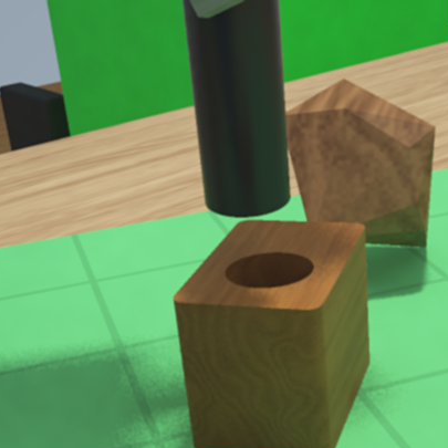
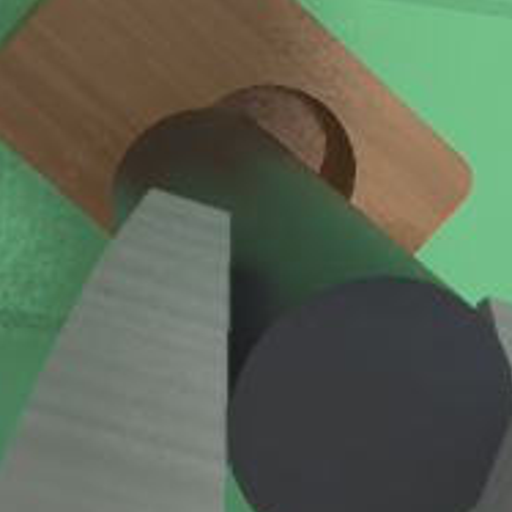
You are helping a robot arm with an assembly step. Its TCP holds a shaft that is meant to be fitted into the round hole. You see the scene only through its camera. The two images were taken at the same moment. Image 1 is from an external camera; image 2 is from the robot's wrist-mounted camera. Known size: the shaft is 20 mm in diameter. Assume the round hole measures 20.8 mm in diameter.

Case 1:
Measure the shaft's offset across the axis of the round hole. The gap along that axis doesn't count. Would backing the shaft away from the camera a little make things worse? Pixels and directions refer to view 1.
Yes
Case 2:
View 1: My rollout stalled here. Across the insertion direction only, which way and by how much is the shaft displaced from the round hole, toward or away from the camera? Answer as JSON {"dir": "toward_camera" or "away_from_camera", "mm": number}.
{"dir": "away_from_camera", "mm": 8}
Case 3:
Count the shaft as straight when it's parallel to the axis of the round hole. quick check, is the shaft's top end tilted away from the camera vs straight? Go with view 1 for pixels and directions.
no
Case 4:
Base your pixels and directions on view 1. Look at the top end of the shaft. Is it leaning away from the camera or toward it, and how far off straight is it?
Toward the camera, 6 degrees
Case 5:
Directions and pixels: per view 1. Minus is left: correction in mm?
4 mm
